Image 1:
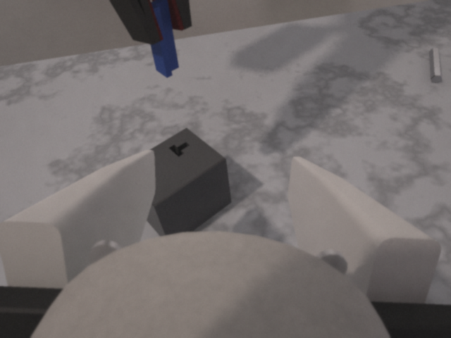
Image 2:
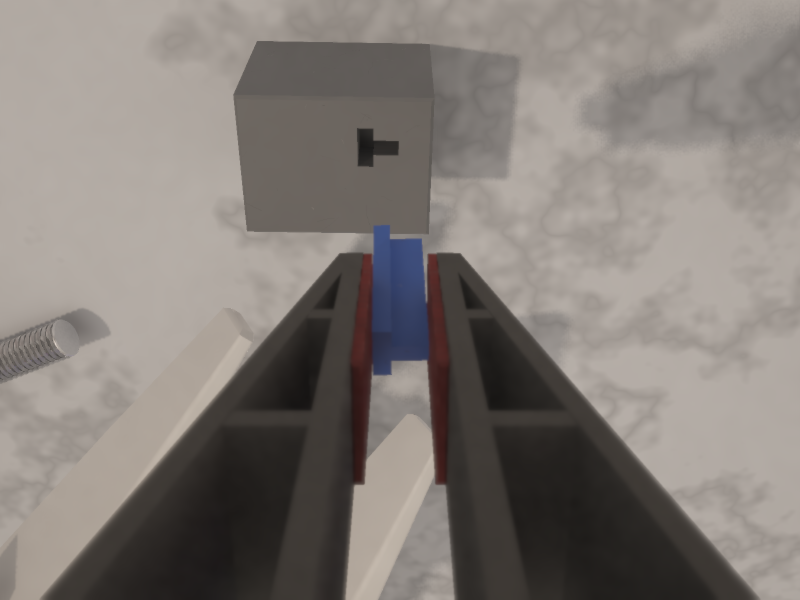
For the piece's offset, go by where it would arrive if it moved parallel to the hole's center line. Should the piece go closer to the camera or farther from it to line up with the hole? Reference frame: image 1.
Closer
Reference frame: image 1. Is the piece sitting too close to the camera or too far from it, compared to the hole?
Too far
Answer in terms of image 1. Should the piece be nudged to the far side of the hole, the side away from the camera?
No
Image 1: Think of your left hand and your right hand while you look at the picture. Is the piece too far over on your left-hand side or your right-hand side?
It's too far over on the right-hand side.
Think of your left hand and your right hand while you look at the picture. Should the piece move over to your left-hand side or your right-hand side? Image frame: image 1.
It should move over to the left-hand side.
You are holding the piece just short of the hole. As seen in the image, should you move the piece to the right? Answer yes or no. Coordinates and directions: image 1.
No
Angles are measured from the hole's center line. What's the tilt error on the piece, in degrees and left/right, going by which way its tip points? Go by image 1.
2° left
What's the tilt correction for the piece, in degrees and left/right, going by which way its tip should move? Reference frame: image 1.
2° right
